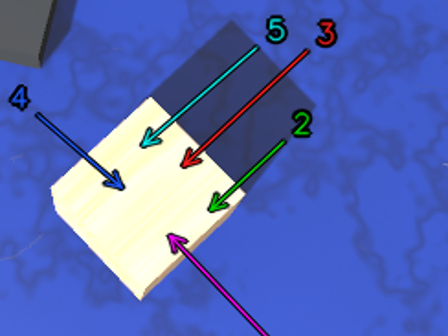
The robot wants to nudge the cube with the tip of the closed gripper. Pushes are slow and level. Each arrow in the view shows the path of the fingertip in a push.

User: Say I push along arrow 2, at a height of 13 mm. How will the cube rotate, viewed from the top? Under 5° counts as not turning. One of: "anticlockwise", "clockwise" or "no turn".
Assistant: clockwise
